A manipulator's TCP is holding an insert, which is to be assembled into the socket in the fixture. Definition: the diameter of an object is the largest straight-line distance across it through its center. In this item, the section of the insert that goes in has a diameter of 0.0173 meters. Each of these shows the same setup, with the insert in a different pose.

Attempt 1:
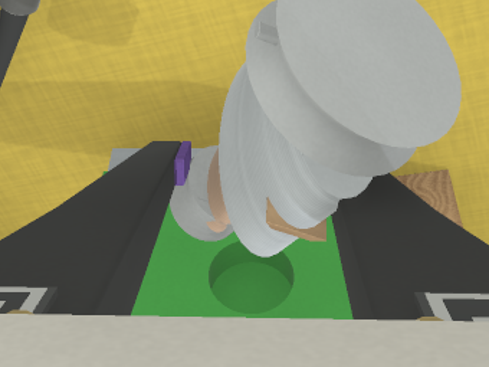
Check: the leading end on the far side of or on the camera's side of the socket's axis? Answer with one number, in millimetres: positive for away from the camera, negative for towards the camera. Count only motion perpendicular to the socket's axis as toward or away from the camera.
4.7
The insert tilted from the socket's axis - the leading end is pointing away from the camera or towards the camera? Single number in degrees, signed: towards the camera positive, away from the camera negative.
-18
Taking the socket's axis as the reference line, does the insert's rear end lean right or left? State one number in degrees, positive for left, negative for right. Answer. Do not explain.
-27
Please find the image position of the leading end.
[203, 204]

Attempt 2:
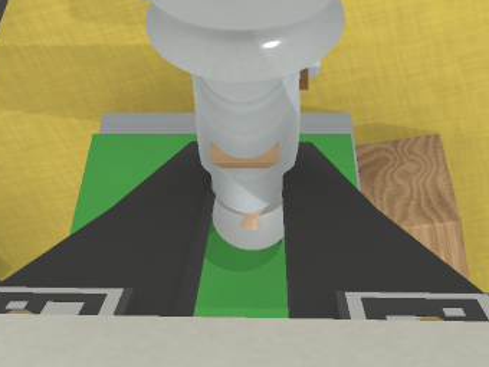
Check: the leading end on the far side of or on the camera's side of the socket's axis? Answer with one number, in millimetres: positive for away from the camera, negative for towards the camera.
-3.9
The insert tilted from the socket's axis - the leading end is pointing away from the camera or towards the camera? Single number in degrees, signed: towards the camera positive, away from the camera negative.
0
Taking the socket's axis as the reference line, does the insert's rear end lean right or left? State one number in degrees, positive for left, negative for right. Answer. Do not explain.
0
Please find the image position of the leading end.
[252, 217]

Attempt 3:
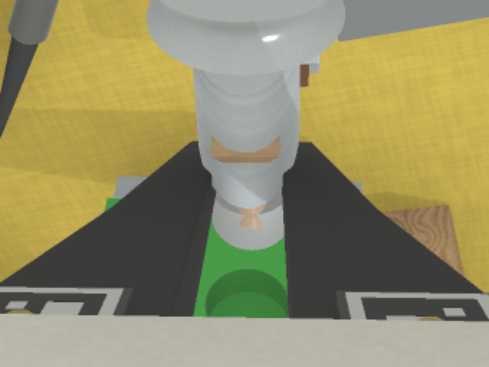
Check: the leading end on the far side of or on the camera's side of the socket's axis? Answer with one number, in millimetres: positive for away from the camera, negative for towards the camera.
0.8
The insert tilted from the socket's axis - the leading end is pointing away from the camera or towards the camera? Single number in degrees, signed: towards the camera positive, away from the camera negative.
-2
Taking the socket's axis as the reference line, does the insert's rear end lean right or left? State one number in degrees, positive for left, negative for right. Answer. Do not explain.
0
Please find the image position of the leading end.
[251, 218]

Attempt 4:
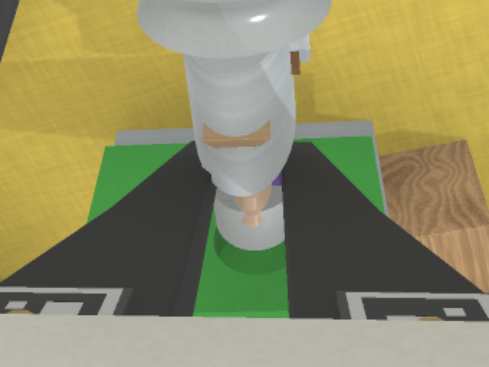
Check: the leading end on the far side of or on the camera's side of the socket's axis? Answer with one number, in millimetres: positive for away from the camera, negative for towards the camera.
0.4
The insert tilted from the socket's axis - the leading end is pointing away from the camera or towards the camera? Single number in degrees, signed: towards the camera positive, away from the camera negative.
0
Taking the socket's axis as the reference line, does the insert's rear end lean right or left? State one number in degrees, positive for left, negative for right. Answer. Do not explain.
0
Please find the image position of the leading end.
[256, 220]

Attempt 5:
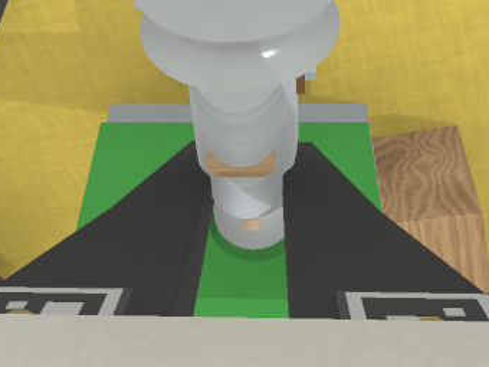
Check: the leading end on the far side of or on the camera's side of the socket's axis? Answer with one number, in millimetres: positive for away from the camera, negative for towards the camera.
0.0
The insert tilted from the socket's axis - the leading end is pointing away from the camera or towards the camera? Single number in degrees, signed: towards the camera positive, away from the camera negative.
-3
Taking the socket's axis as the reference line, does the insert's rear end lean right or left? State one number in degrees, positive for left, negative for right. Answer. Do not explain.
2
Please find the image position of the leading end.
[254, 216]

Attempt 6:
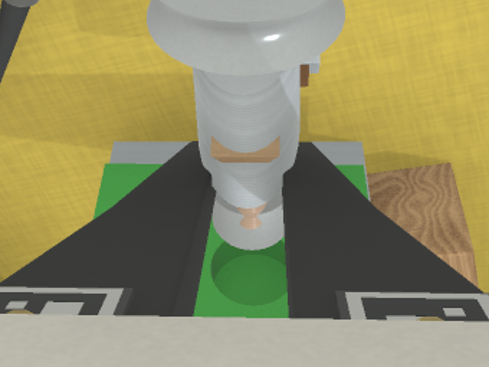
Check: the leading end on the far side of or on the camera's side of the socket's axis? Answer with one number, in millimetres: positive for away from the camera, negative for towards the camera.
0.0
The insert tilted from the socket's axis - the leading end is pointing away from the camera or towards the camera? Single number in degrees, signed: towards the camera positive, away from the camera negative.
0
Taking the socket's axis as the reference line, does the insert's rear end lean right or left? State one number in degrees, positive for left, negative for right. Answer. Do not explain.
0
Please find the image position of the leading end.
[251, 218]

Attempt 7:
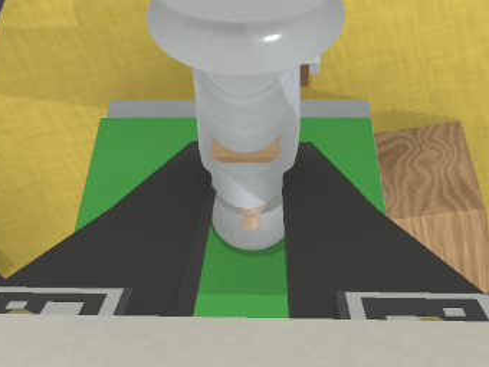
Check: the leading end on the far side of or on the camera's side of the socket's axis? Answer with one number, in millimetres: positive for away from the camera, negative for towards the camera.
0.0
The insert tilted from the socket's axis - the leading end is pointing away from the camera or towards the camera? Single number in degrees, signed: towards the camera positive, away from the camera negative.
0
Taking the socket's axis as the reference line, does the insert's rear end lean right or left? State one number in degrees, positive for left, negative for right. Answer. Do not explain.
0
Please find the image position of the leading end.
[251, 218]

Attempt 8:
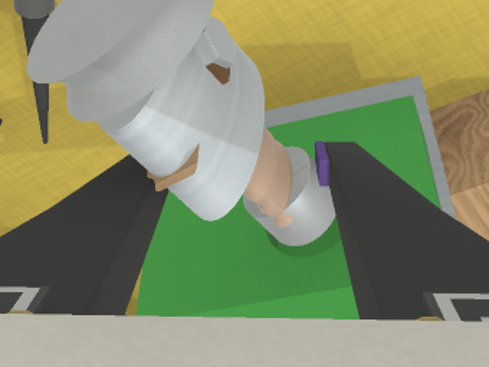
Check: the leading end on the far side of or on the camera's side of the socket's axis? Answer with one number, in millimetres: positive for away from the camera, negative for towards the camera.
-3.3
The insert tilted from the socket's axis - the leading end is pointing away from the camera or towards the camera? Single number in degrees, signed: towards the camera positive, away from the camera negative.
5
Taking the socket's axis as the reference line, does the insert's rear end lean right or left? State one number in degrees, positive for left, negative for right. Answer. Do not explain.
17
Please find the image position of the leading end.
[306, 211]
